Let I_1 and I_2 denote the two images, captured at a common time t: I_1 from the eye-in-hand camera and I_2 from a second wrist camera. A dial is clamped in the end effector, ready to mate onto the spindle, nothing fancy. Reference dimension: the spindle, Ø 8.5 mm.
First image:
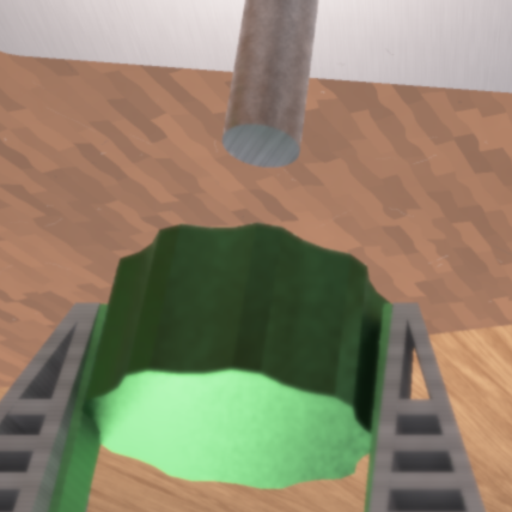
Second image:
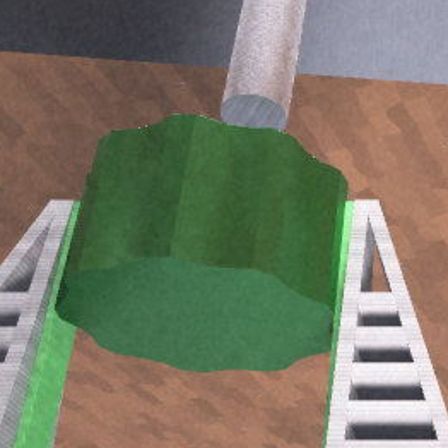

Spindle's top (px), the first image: (261, 146)
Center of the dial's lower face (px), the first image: (257, 296)
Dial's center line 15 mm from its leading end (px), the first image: (237, 420)
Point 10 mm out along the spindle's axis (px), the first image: (250, 223)
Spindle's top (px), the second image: (253, 116)
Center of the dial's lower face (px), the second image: (223, 188)
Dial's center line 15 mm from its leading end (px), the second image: (203, 307)
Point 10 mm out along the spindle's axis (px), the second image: (242, 178)
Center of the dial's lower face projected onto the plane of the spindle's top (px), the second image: (243, 85)
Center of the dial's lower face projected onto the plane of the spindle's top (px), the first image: (274, 174)
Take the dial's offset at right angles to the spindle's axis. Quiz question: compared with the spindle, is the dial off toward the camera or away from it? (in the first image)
Away from it
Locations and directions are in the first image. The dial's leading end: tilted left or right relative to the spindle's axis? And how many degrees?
Right, 1.3°
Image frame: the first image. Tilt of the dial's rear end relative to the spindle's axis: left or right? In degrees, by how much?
Left, 1.3°
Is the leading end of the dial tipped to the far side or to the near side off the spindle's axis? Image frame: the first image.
Far side
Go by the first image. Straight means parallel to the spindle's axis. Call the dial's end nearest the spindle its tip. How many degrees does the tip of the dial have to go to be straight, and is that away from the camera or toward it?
5.2°, toward the camera
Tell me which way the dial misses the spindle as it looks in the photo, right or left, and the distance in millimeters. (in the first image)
Right, 1.9 millimeters
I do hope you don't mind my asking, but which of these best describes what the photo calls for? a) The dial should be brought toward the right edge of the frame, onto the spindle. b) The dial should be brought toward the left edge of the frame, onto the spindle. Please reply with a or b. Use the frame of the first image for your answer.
b
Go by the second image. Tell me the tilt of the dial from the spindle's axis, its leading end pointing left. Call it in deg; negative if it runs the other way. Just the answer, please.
1.4
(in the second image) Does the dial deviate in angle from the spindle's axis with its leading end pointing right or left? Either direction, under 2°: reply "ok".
ok
